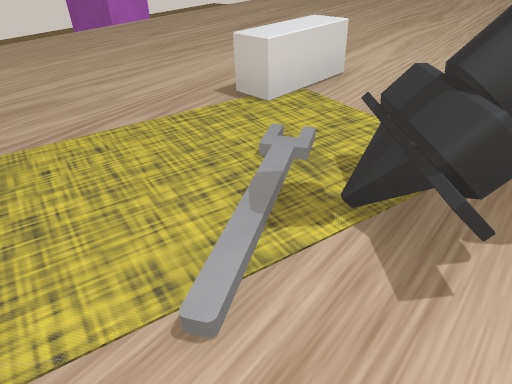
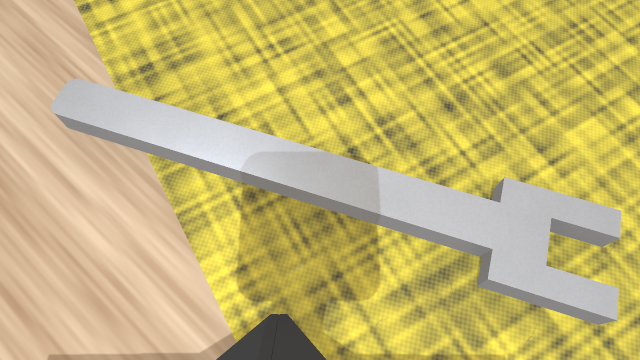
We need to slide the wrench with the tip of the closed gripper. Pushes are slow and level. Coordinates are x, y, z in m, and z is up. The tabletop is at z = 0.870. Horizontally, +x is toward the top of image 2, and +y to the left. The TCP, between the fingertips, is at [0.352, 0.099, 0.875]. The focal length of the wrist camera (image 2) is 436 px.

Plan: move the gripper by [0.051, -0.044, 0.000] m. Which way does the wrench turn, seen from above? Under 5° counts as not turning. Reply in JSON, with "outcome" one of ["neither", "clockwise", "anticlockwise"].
{"outcome": "anticlockwise"}
